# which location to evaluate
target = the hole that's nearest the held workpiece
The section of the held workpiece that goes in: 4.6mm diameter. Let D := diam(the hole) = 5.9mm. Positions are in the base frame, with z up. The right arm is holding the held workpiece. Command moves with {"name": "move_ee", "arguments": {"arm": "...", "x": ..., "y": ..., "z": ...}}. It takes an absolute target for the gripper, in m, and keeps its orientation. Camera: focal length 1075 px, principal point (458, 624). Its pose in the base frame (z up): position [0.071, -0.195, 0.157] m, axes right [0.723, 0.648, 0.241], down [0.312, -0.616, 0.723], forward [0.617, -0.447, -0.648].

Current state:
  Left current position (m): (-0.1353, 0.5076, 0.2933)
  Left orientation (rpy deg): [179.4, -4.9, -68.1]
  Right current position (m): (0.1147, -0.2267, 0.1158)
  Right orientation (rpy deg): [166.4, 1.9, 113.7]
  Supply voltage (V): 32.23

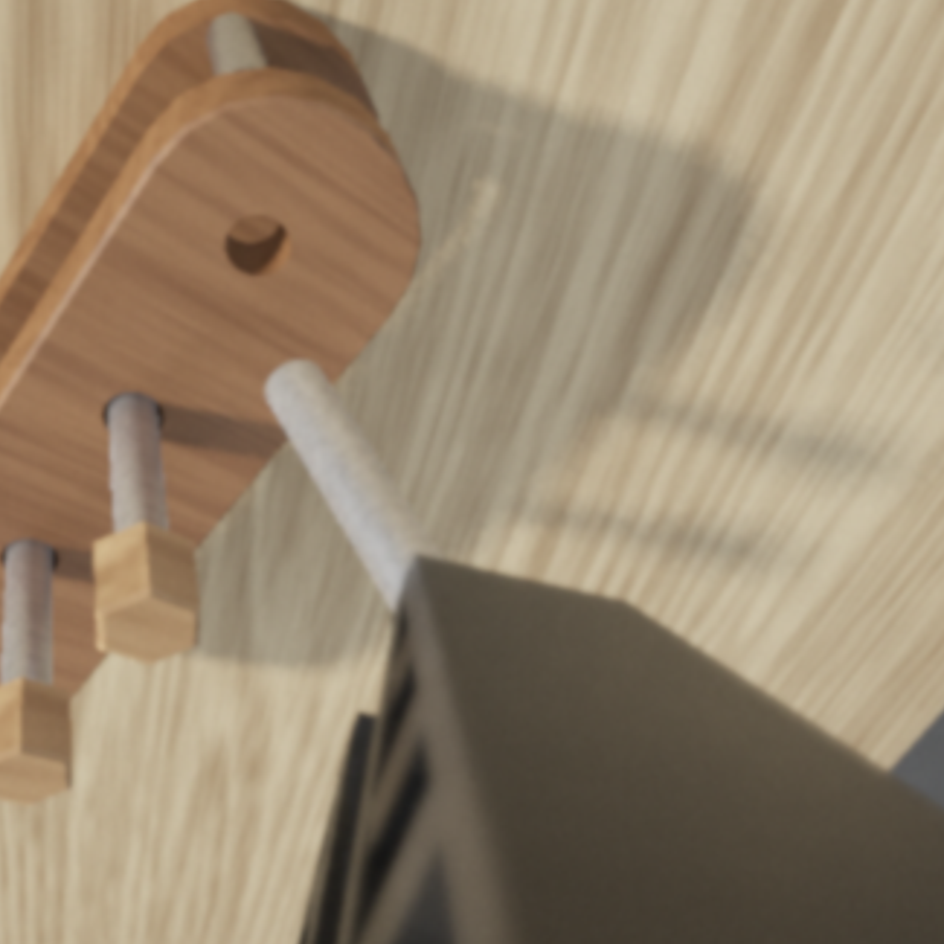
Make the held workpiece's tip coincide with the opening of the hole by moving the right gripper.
{"name": "move_ee", "arguments": {"arm": "right", "x": 0.1153, "y": -0.2275, "z": 0.0926}}

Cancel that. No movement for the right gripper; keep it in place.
{"name": "move_ee", "arguments": {"arm": "right", "x": 0.1147, "y": -0.2267, "z": 0.1158}}
